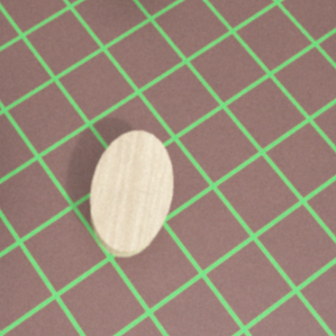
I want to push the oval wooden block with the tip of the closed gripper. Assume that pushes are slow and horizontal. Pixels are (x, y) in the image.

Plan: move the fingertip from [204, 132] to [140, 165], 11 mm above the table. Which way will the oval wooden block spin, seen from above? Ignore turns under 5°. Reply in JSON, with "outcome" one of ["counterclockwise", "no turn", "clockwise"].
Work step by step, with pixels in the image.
In the image, it goes mostly left.
The center of mass is at [130, 194].
The push's line passes above the center of mass.
Pushing left, above the center of mass, turns it counterclockwise.
Answer: {"outcome": "counterclockwise"}
